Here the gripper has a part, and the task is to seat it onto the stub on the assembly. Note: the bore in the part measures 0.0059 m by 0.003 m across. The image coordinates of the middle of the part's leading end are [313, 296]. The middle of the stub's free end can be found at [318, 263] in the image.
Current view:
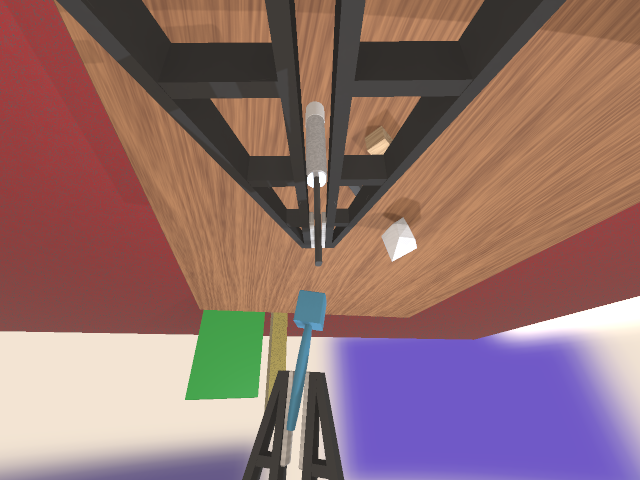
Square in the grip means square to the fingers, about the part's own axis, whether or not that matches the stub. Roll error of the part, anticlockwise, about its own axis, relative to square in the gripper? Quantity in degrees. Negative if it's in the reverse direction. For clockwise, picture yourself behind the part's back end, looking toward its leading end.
-15

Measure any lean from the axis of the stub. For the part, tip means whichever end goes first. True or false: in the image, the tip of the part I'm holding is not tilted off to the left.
True

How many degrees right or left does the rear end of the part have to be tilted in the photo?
10° right.
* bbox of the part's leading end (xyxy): [299, 289, 326, 303]

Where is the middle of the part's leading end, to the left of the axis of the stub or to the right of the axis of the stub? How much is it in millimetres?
2.3 mm left
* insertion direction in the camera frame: [-0.03, -0.89, 0.46]
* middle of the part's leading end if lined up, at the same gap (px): [319, 293]

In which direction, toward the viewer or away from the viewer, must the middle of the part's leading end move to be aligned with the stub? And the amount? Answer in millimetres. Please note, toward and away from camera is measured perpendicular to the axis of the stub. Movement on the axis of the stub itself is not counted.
5.2 mm toward

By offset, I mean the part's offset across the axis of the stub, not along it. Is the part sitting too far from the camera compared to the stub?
Yes

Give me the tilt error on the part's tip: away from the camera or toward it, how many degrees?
Away from the camera, 3°

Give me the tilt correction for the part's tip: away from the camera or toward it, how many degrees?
Toward the camera, 3°
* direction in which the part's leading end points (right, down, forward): [0.16, -0.85, 0.50]
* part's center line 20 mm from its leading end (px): [304, 347]
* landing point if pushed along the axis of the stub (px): [313, 268]
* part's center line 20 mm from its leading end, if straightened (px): [314, 348]

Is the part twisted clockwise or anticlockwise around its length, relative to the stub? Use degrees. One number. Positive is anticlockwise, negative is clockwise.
9
